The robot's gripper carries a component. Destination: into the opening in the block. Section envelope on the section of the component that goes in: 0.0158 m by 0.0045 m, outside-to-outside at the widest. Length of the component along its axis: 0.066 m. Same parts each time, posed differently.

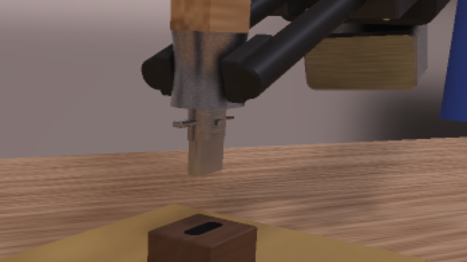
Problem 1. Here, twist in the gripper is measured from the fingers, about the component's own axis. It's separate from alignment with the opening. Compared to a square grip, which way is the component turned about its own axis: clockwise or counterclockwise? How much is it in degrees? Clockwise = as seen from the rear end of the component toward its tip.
0.0 degrees

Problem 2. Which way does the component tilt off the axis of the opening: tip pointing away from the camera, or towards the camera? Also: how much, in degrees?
0.0 degrees

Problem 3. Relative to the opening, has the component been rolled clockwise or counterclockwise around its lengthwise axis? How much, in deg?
0.0 degrees

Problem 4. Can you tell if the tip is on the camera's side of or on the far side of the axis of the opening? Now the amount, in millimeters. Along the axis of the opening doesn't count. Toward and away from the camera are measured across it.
0 mm

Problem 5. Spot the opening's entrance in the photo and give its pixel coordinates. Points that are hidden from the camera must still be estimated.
(203, 228)

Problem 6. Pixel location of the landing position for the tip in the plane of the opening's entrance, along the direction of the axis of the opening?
(203, 228)

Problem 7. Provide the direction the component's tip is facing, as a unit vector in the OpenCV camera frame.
[-0.04, 0.95, 0.32]

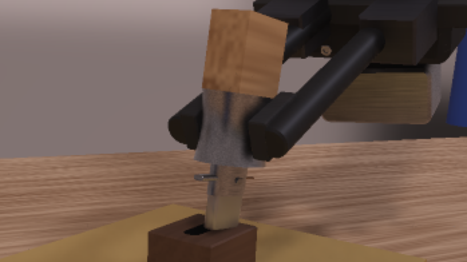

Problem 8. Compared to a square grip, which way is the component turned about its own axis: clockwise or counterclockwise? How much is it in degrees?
Clockwise, 3.2 degrees

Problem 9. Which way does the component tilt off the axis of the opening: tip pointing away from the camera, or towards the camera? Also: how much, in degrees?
Towards, 5.9 degrees

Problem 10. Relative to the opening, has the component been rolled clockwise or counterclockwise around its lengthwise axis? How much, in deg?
Clockwise, 3.3 degrees

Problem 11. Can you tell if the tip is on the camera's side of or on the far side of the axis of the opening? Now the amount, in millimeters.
Camera's side, 2 mm

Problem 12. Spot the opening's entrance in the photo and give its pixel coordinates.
(203, 228)

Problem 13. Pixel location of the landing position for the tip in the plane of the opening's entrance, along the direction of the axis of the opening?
(221, 230)

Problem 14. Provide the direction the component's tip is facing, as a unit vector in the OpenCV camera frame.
[-0.13, 0.97, 0.22]

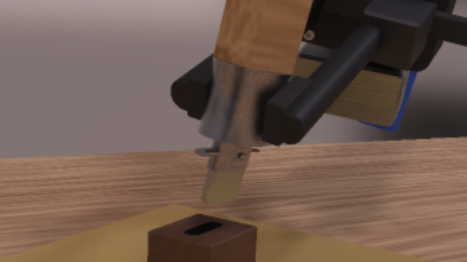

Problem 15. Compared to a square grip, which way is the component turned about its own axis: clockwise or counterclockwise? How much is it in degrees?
Clockwise, 14.5 degrees

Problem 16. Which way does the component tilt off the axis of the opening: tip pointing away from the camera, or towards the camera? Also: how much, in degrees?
Away, 3.2 degrees

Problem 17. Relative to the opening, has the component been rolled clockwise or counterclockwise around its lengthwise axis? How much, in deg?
Clockwise, 5.7 degrees

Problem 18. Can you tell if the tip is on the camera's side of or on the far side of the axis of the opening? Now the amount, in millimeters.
Camera's side, 4 mm

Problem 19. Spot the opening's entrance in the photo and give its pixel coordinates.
(203, 228)

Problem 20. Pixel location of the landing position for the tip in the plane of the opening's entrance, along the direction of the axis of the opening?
(217, 232)

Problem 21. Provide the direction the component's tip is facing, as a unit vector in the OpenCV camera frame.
[-0.23, 0.90, 0.36]
